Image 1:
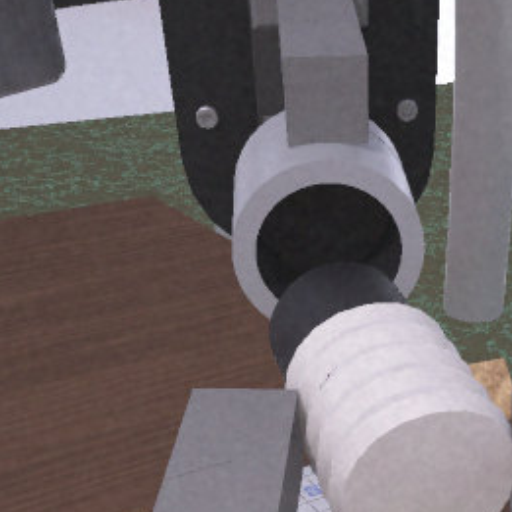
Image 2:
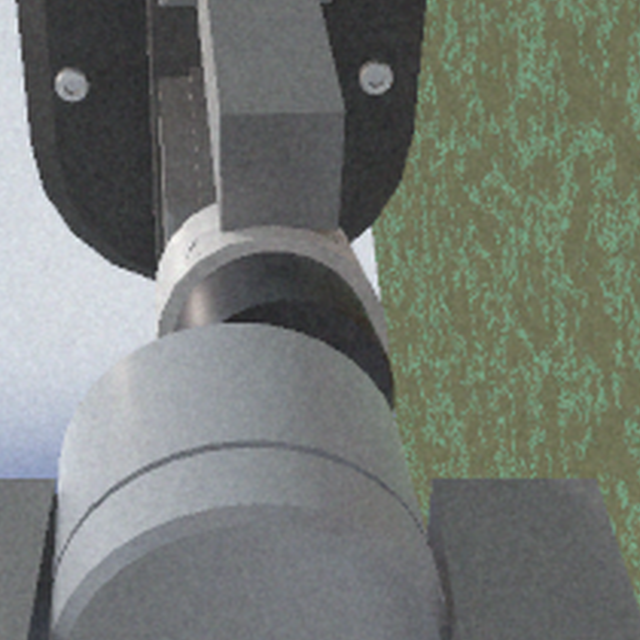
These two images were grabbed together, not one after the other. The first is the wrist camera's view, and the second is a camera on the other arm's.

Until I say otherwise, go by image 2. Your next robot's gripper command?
Tilt the held part's back end 12 degrees nearer to the camera, pivoting on its leading end. Move the held part 5 mm to the left and 1 mm nearer to the camera. Then push it straight in.
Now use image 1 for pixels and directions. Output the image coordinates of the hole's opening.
[329, 253]
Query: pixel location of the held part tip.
[336, 323]
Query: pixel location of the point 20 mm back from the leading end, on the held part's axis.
[382, 404]
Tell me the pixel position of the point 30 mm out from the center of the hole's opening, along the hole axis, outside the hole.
[346, 369]
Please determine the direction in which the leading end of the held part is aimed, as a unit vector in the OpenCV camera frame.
[-0.33, -0.57, 0.75]
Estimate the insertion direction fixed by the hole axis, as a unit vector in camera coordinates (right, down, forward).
[-0.13, -0.59, 0.80]
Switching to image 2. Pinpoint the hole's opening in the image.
[231, 476]
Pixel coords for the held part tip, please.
[285, 404]
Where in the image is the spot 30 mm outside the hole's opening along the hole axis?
[213, 298]
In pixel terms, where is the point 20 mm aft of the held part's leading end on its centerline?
[268, 336]
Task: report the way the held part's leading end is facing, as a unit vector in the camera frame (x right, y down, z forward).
[0.06, 0.43, -0.90]
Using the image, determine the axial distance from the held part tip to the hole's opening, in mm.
11
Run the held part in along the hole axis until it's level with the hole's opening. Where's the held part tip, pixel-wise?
[297, 474]
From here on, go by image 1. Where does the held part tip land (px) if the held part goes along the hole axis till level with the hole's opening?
[331, 286]
